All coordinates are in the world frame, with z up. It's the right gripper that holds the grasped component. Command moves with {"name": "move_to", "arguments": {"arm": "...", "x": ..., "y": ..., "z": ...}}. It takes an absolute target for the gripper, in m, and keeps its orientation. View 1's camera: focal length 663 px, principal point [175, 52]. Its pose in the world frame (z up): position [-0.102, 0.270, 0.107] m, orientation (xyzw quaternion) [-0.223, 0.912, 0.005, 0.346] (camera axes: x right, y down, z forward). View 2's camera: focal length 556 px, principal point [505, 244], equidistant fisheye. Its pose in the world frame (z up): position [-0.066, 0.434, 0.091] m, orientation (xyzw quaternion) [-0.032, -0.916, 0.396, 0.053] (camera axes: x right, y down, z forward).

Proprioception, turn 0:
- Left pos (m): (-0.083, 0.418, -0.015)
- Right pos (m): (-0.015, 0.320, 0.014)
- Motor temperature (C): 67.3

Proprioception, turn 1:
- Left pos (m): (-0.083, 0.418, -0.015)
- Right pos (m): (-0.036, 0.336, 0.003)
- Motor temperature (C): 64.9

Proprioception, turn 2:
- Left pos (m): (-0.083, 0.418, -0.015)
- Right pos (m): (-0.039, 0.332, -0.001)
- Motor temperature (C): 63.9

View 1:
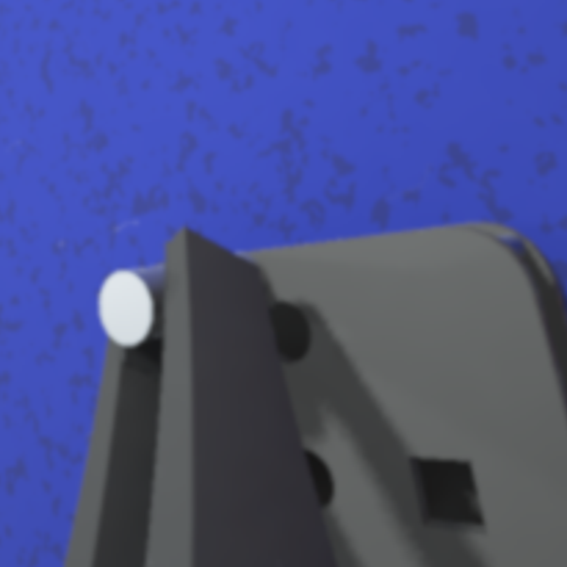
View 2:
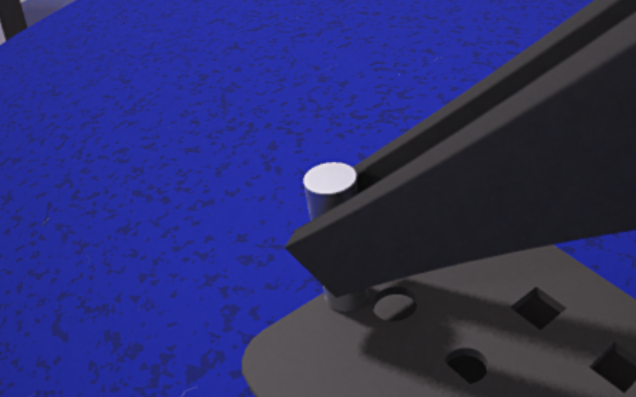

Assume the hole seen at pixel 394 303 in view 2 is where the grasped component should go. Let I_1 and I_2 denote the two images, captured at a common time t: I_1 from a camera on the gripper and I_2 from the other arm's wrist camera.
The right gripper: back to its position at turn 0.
{"name": "move_to", "arguments": {"arm": "right", "x": -0.015, "y": 0.320, "z": 0.014}}

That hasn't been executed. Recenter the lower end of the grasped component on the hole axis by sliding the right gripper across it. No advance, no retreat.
{"name": "move_to", "arguments": {"arm": "right", "x": -0.052, "y": 0.335, "z": -0.001}}
